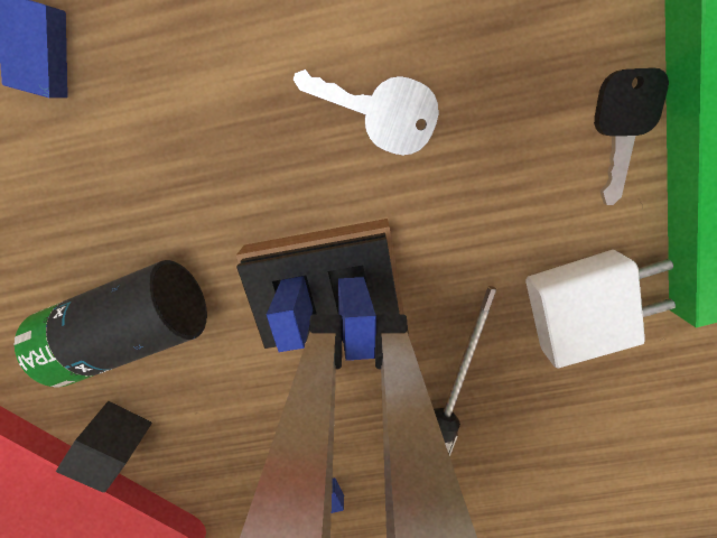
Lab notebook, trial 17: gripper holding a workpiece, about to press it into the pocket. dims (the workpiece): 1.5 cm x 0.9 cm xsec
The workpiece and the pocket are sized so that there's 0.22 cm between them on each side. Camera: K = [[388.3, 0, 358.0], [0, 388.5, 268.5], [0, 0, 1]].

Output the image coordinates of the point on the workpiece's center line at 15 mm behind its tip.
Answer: (355, 317)
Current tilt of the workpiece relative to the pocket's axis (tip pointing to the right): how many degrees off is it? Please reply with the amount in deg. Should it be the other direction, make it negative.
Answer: -7
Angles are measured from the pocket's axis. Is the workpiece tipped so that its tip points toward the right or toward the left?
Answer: Its tip points toward the left.
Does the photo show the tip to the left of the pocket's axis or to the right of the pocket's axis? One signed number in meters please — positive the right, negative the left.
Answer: 0.000
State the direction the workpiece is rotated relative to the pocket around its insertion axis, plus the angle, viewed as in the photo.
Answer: clockwise, 11°
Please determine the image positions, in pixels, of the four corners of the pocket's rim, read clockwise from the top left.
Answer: (327, 271), (363, 265), (372, 310), (338, 315)
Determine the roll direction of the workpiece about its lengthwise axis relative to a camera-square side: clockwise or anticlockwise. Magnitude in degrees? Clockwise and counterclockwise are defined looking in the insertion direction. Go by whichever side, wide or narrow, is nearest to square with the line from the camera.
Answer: Clockwise, 11°
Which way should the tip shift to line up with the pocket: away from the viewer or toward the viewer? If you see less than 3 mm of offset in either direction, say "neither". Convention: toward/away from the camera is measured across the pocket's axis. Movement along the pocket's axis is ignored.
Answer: neither
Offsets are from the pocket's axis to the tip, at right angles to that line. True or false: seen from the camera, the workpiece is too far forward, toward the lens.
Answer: True
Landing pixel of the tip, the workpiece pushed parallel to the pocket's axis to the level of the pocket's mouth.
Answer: (351, 287)
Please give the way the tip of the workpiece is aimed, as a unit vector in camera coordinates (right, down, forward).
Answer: [-0.12, -0.40, 0.91]
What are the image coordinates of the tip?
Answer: (351, 296)
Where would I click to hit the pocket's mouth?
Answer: (350, 291)
